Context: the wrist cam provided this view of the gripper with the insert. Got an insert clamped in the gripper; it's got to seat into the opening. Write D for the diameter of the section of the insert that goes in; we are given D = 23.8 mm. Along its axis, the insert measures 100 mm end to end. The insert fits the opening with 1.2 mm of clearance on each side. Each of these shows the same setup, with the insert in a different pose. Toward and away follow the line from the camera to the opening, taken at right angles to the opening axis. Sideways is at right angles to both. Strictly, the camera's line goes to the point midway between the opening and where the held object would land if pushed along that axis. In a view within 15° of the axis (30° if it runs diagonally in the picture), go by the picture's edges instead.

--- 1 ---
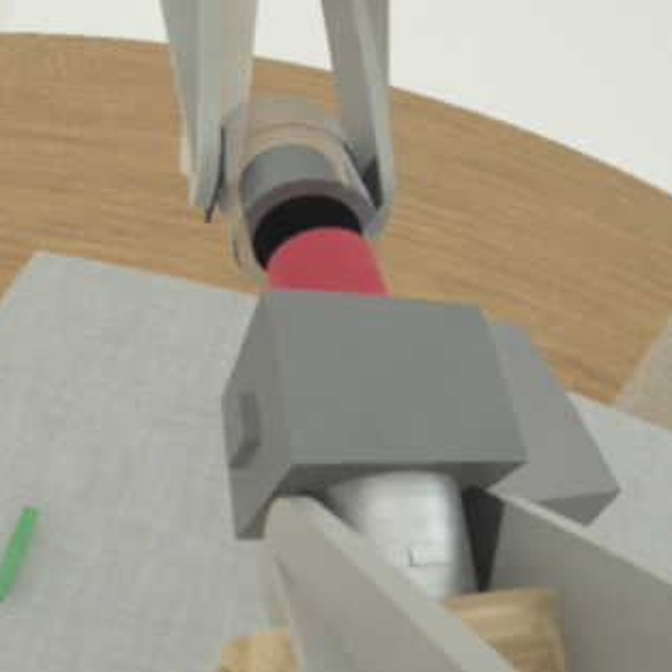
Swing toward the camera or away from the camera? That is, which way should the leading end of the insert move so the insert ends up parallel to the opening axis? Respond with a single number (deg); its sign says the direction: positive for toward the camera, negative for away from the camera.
-10.0
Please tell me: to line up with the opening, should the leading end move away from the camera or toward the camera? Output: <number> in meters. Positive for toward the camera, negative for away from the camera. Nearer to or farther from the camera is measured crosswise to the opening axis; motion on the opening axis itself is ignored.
-0.0025
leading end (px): (320, 264)
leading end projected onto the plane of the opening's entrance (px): (309, 232)

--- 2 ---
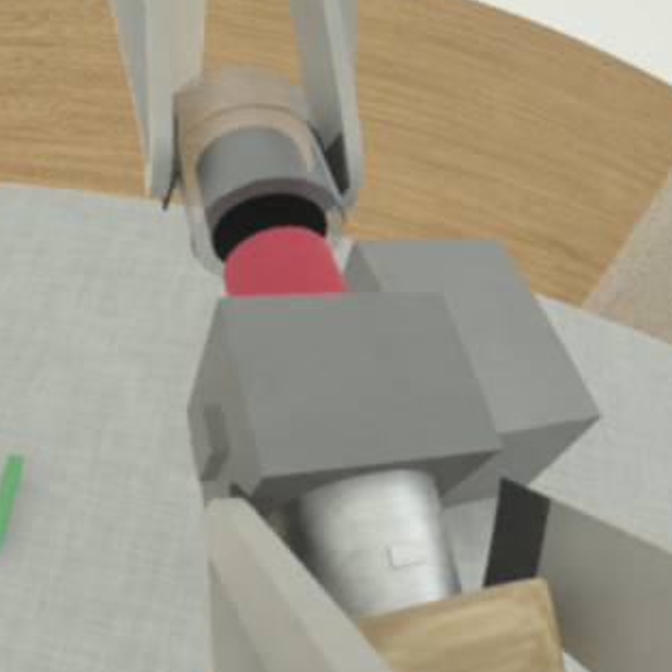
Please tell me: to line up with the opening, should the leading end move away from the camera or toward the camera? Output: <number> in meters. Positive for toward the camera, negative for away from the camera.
-0.0007
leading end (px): (276, 264)
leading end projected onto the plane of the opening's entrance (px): (267, 234)

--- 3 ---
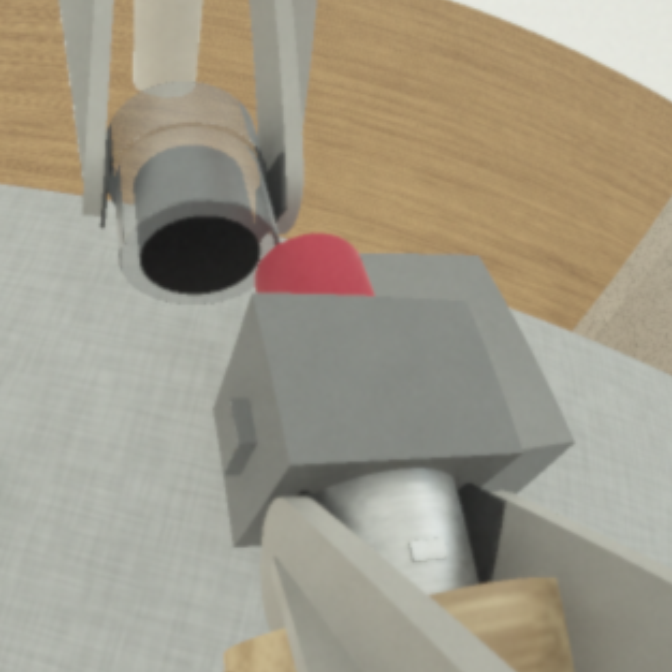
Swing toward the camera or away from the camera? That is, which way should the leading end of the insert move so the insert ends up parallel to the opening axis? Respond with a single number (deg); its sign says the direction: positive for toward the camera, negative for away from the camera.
+1.3
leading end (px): (306, 270)
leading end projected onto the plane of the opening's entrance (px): (302, 254)

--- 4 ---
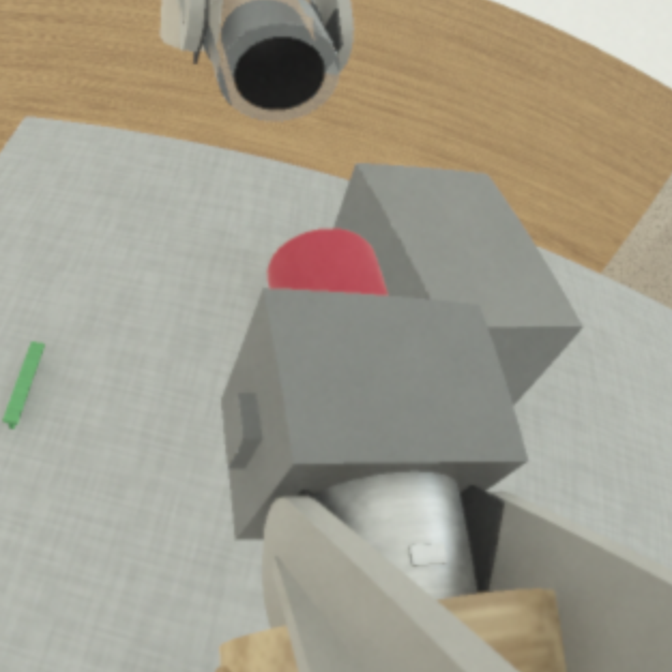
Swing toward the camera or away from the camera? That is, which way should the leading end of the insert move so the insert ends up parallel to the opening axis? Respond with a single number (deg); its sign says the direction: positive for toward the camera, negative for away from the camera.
+1.0
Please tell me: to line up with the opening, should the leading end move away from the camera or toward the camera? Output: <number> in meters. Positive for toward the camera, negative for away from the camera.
+0.0004
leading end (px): (320, 264)
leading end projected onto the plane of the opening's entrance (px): (264, 80)

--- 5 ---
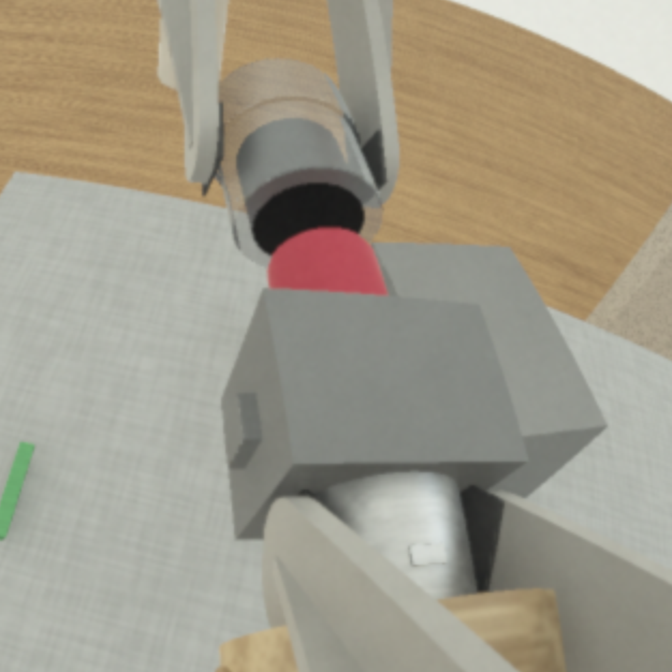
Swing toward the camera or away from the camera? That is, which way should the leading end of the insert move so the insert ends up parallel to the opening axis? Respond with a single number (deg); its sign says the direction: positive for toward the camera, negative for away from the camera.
0.0
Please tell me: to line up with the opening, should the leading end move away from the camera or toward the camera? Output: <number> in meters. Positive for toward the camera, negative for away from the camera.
0.0000
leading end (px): (320, 264)
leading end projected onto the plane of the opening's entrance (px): (309, 224)

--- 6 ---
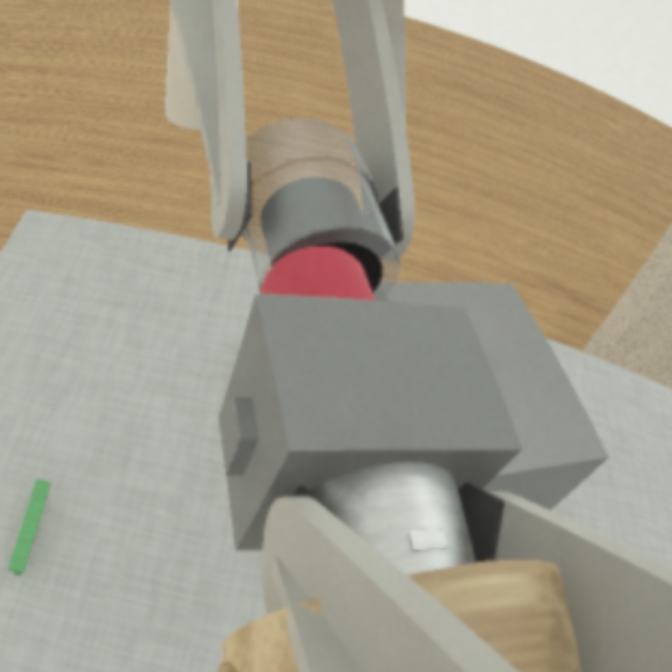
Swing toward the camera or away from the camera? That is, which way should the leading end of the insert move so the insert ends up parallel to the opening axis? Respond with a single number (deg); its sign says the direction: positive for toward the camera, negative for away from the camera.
+3.3
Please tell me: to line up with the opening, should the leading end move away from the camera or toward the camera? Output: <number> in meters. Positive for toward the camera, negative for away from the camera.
-0.0085
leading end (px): (311, 284)
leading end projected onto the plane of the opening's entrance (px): (305, 262)

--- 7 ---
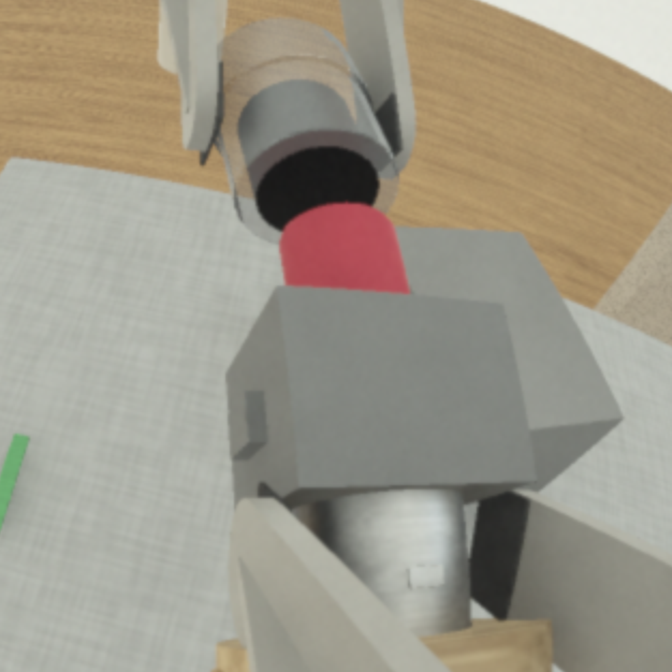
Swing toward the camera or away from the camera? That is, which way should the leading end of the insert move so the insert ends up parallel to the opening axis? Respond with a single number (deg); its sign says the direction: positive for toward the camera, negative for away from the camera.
-8.3
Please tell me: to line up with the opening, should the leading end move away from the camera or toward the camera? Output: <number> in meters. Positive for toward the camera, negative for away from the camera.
+0.0038
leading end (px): (336, 235)
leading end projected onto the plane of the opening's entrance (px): (326, 205)

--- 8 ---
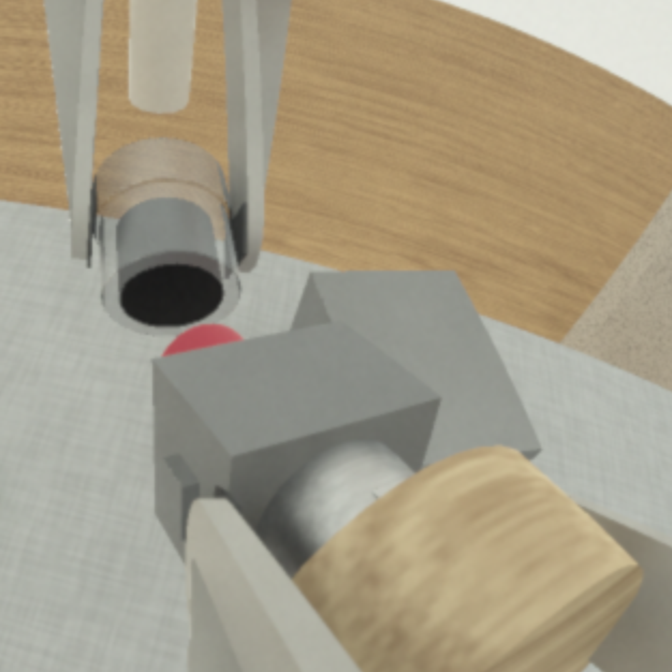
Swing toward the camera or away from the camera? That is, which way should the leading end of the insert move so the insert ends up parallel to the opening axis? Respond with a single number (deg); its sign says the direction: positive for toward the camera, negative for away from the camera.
+26.1
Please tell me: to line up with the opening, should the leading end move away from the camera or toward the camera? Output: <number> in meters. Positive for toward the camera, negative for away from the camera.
+0.0019
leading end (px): (200, 367)
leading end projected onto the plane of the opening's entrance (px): (192, 300)
